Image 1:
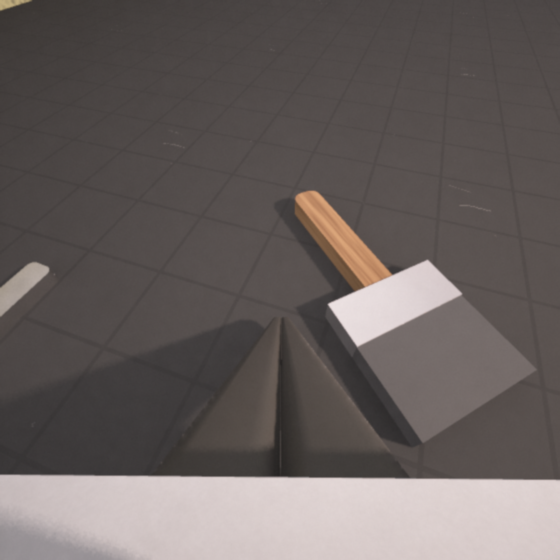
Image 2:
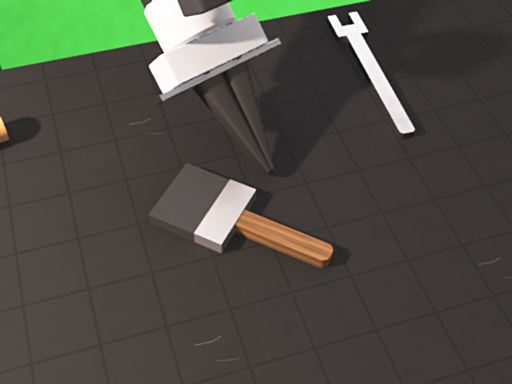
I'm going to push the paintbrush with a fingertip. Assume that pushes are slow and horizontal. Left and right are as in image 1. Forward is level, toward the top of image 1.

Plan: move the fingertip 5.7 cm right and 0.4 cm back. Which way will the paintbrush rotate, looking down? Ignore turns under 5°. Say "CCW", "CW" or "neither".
CCW

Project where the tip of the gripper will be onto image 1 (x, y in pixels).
(395, 335)

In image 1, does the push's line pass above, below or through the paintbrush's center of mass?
Below it

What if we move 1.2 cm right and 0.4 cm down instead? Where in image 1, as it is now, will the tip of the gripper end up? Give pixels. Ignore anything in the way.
(305, 331)

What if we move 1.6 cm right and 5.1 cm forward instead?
(307, 252)

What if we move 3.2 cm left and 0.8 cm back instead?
(216, 343)

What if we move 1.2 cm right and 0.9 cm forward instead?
(303, 312)

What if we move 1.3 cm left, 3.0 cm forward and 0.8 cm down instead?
(259, 289)

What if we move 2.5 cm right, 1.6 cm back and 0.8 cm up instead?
(336, 353)
